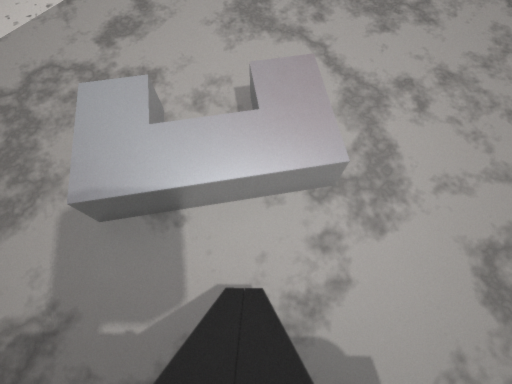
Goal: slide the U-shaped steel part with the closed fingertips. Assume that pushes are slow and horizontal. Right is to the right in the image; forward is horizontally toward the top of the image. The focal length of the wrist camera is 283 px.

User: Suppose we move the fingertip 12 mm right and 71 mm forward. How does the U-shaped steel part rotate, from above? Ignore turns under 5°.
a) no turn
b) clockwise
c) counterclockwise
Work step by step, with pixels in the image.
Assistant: The push goes from [244, 298] to [274, 125].
In the image, it goes mostly up.
The center of mass is at [210, 142]. Projected to the push's height, it's at [211, 148].
The push's line passes right of the center of mass.
Pushing up, right of the center of mass, turns it counterclockwise.
Answer: c
